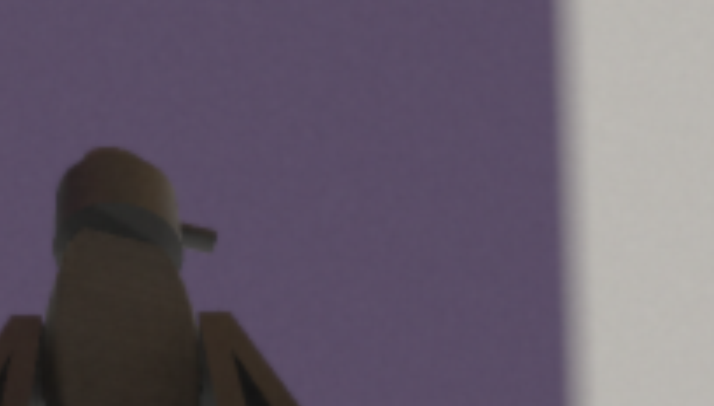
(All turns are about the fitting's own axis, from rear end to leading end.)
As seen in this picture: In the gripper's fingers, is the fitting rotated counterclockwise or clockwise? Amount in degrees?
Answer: clockwise, 17°

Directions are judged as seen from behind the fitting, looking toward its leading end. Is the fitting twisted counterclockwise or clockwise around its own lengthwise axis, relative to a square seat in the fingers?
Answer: clockwise

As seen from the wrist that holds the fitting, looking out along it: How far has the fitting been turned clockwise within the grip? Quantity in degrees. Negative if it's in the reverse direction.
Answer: 17

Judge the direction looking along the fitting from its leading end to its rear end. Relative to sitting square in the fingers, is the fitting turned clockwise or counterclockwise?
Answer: counterclockwise
